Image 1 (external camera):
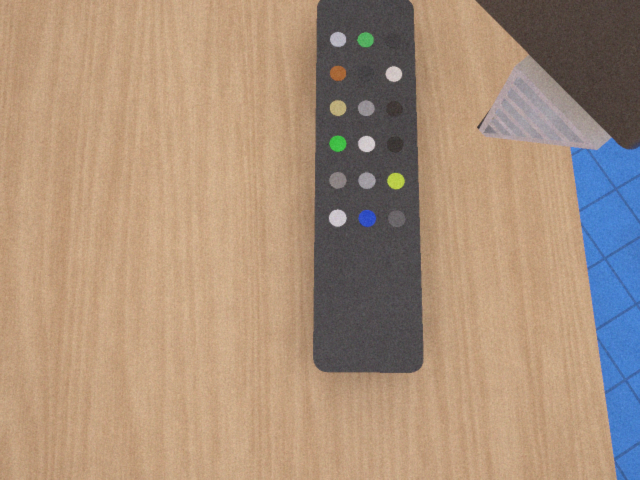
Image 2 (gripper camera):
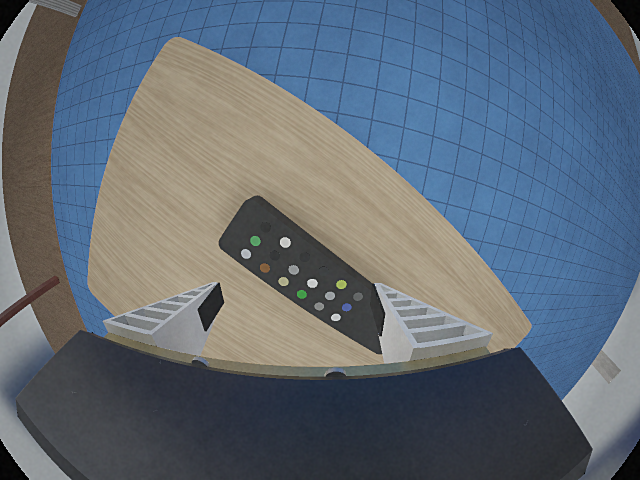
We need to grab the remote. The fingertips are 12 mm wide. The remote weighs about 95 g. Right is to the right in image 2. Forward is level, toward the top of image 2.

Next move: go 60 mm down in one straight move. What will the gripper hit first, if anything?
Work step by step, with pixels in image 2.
Path of the gripper's tip: (293, 295) to (303, 248)
Height above the table: 66 mm to 6 mm
After 50 mm, a finger hits the remote at (250, 262).
Answer: The remote
